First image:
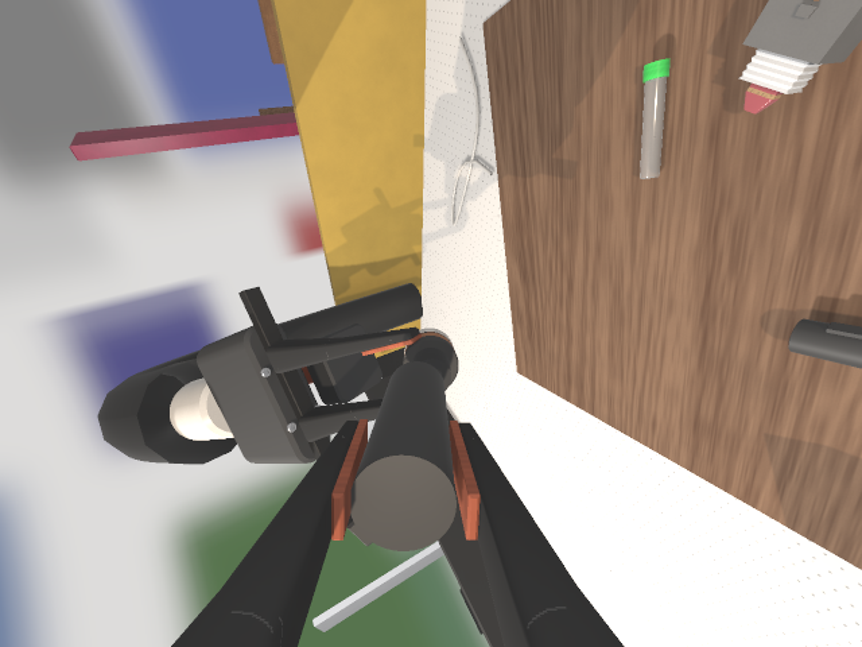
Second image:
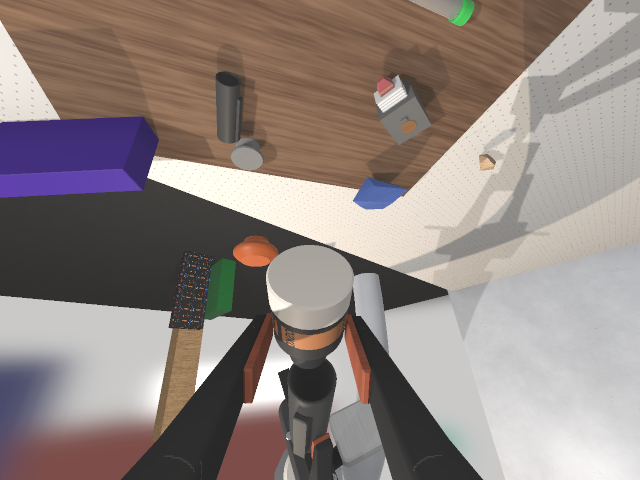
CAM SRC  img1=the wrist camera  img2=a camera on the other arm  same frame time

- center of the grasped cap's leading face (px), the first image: (416, 388)
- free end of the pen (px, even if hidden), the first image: (433, 386)
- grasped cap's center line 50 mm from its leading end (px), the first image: (405, 478)
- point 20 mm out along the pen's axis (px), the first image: (435, 409)
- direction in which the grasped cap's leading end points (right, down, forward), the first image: [0.00, -0.17, 0.98]
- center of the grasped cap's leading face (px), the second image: (312, 377)
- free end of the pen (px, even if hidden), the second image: (308, 362)
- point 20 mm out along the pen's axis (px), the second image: (307, 383)
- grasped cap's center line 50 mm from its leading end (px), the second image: (308, 424)
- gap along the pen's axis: 1 mm
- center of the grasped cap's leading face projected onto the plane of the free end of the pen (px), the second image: (312, 376)
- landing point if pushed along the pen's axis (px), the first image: (416, 387)
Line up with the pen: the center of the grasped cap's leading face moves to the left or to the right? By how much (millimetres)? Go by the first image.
right, 6 mm
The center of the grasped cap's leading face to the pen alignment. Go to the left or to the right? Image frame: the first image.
right
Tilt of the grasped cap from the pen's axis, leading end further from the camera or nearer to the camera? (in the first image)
nearer
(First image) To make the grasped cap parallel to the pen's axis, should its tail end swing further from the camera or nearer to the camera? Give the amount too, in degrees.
nearer, 2°
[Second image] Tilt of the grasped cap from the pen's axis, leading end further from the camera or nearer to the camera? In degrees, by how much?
further, 2°
